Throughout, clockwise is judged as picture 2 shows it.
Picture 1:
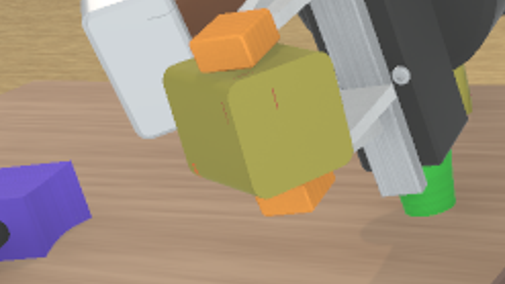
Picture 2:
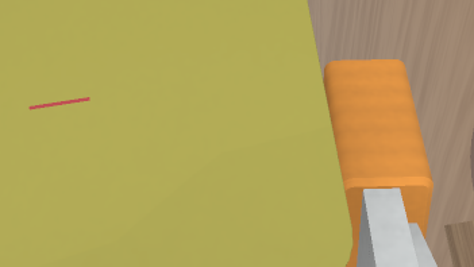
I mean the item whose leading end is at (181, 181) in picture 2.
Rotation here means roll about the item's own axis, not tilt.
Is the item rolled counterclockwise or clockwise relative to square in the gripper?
Counterclockwise
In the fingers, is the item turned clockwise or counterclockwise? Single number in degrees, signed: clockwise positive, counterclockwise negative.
-8
